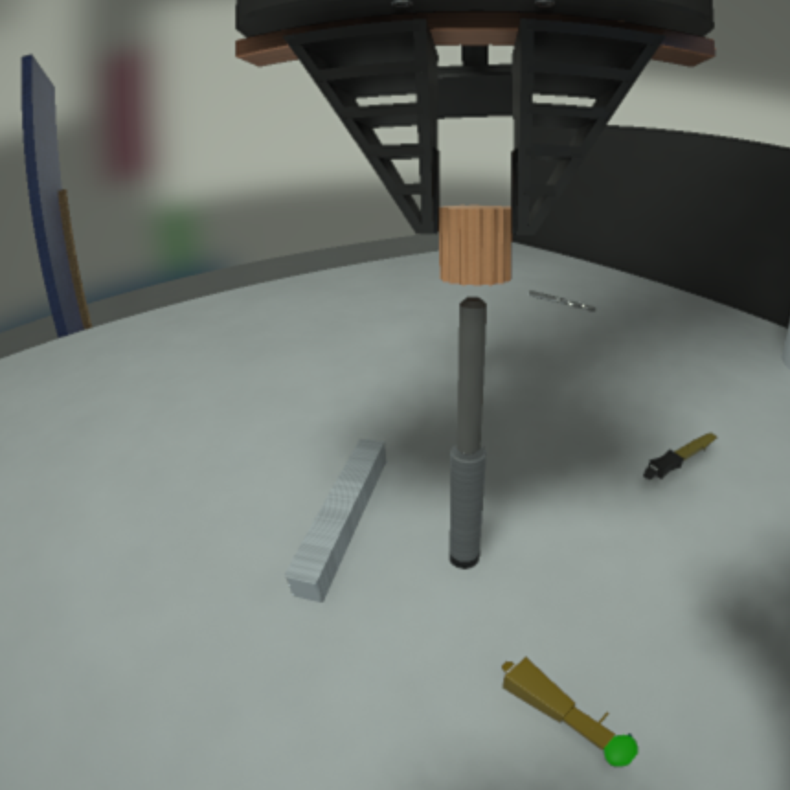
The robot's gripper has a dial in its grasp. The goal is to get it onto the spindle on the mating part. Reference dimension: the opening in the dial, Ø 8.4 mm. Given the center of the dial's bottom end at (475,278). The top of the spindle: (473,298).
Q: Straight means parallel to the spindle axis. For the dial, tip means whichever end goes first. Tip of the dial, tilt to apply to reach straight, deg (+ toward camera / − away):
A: -3.3°

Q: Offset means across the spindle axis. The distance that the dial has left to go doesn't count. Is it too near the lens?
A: No

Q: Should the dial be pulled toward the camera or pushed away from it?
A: pulled

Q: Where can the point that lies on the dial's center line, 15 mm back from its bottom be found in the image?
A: (475,227)

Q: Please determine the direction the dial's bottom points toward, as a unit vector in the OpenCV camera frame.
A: [0.01, 0.90, 0.43]

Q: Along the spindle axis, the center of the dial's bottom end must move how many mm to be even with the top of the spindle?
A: 5 mm

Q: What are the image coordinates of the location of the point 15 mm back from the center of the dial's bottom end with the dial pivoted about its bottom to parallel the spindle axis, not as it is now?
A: (476,227)

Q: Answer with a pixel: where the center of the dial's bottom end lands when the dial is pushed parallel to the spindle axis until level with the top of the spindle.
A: (475,295)
